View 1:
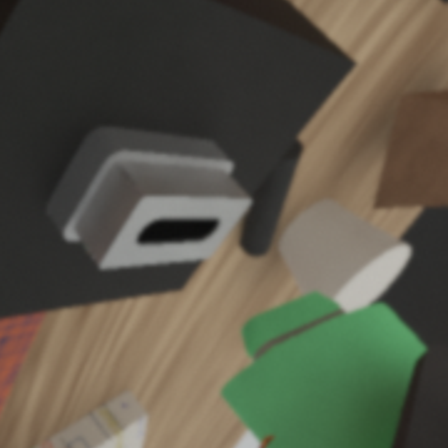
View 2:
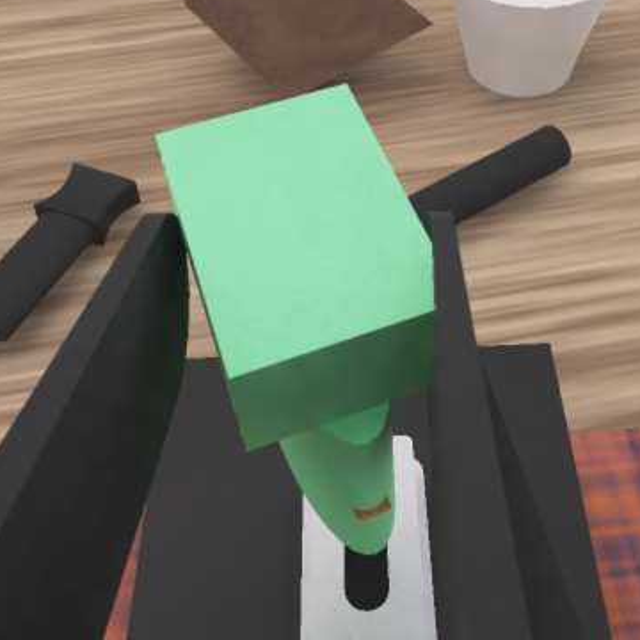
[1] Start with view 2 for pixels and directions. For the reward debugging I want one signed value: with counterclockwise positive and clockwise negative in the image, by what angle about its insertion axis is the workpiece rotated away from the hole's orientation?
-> 18°
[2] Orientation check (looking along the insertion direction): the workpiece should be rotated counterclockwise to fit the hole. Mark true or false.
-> False
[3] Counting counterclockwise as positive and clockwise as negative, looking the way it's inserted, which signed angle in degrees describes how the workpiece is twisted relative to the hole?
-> 18°
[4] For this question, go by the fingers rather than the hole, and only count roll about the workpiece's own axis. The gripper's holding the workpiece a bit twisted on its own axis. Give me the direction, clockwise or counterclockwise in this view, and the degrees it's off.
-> Counterclockwise, 21°
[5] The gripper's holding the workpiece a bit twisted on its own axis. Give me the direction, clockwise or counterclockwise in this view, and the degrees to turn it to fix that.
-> Clockwise, 21°
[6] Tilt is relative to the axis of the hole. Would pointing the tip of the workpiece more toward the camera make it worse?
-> No
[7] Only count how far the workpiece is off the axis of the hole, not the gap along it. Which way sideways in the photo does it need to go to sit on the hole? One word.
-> right
